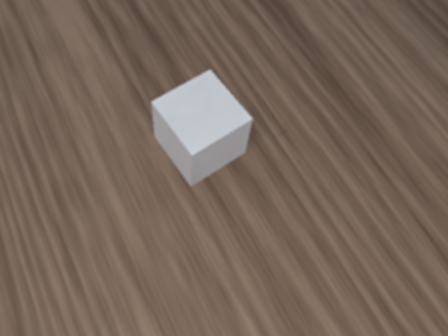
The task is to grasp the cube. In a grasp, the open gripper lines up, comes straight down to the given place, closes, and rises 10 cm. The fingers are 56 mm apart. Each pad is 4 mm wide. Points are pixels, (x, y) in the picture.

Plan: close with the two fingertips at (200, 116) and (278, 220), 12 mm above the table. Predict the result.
A finger hits the cube on the way in.
